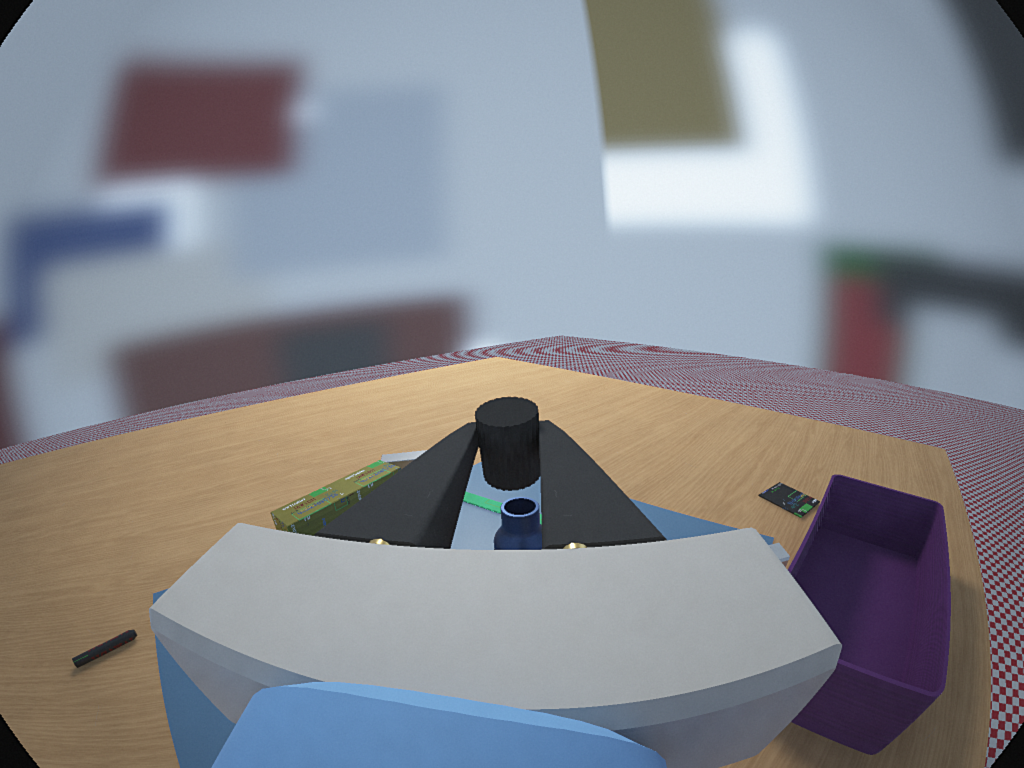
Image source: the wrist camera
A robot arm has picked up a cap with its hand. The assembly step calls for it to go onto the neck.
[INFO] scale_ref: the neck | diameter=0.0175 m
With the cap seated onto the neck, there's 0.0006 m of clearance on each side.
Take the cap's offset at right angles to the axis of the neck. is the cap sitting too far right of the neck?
no

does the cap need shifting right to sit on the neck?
yes

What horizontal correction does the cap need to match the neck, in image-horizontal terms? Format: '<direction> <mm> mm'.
right 2.4 mm

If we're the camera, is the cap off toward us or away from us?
toward us

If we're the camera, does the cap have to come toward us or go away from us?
away from us

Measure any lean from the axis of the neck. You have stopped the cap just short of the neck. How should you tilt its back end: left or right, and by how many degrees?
Right, 2°

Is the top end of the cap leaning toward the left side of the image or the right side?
Left side

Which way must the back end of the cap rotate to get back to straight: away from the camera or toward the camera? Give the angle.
Away from the camera, 10°

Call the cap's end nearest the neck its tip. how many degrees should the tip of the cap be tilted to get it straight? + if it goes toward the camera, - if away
+10°
